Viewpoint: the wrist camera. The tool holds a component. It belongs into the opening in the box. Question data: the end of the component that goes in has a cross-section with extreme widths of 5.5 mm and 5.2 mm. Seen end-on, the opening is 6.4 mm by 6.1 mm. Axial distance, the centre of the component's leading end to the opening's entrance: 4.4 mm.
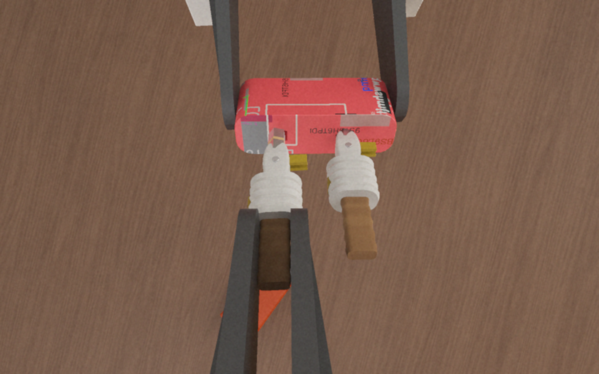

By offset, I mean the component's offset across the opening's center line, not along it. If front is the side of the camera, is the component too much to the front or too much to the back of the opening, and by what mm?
Too much to the front, 4.6 mm.

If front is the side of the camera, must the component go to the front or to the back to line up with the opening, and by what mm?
To the back, 4.6 mm.

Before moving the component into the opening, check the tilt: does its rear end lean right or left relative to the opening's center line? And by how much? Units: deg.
0°
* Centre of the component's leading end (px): (277, 133)
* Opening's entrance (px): (279, 135)
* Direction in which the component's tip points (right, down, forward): [-0.02, -0.74, 0.67]
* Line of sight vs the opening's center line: 40°
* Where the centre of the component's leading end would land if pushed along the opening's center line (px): (277, 124)
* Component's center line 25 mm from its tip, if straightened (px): (275, 189)
